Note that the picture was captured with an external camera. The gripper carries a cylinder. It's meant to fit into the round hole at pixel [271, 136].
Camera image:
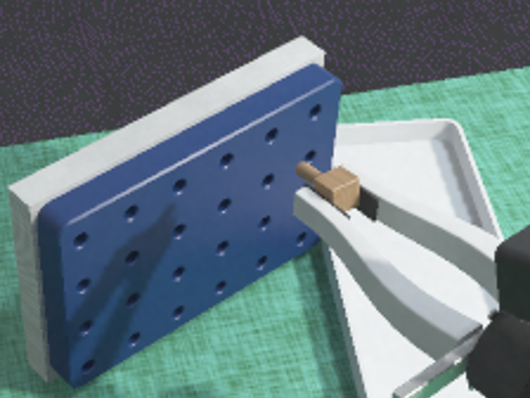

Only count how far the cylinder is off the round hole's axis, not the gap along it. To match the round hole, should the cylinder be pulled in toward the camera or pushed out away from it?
Pushed out
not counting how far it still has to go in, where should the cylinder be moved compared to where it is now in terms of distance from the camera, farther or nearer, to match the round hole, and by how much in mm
farther, 42 mm
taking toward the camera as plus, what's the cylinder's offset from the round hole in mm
+42 mm
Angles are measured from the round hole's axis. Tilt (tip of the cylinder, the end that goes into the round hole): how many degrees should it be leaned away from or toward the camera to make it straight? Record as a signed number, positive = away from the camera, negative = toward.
-11°
